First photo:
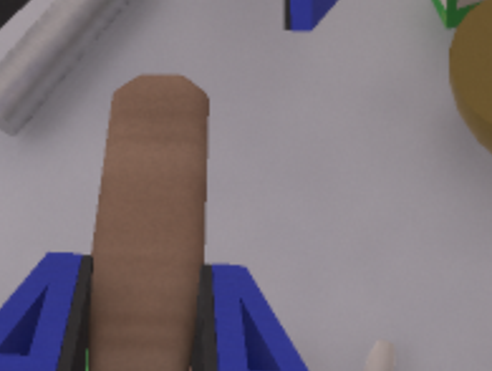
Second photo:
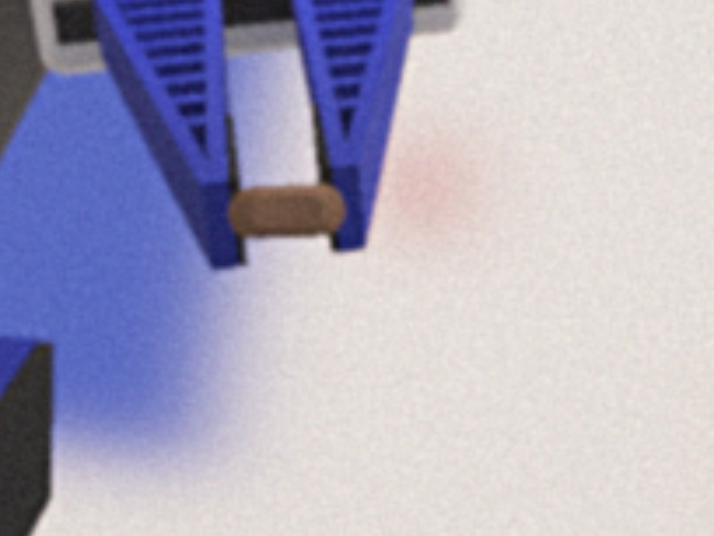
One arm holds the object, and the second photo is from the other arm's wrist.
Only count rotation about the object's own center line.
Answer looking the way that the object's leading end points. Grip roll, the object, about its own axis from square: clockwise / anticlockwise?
anticlockwise
